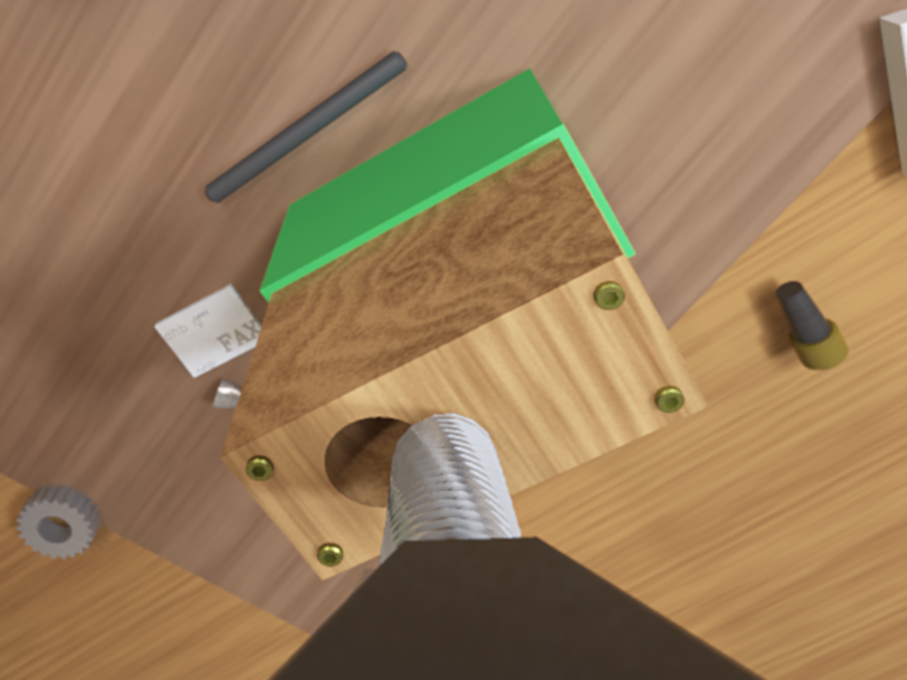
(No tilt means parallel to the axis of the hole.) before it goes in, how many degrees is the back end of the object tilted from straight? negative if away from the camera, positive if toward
+22°
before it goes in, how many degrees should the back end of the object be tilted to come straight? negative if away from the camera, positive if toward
-22°
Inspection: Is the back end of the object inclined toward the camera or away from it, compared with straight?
The back end is inclined 22° toward the camera.
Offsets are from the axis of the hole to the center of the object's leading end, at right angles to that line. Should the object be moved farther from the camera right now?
Yes
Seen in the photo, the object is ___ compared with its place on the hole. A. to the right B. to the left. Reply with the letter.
A
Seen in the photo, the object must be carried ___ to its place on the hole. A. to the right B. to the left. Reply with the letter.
B
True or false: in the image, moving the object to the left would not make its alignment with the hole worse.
True
